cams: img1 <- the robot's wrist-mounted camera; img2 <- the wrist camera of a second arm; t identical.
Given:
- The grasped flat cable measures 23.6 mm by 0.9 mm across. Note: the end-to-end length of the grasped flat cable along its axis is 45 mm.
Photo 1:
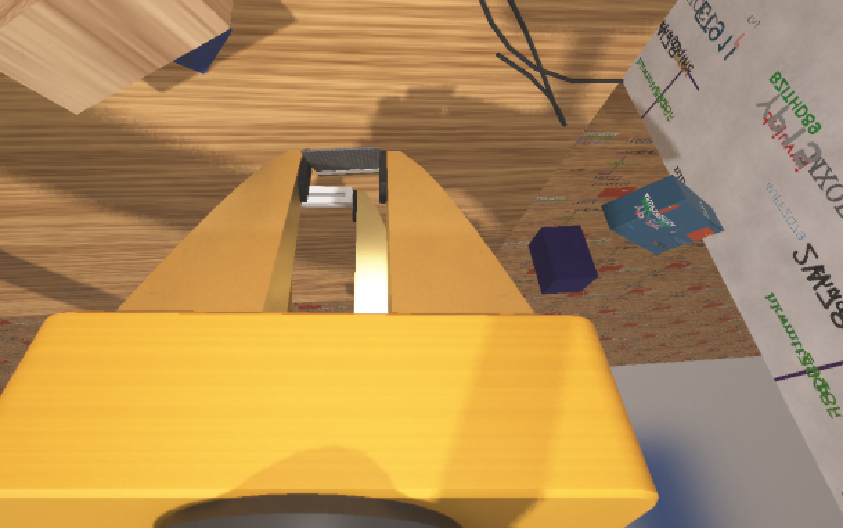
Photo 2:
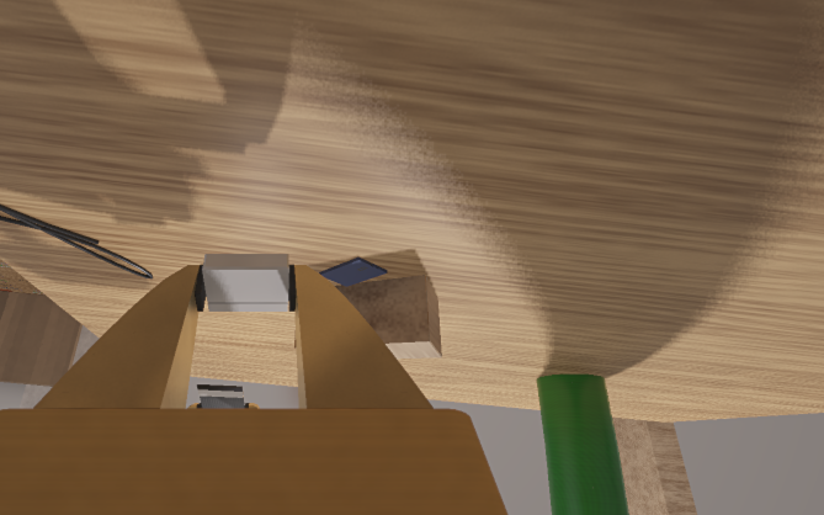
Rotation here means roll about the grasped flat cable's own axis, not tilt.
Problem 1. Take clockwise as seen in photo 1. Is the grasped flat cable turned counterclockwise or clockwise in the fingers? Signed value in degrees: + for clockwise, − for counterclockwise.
-3
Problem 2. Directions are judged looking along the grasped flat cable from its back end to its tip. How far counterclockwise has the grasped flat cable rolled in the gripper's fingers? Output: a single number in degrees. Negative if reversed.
3
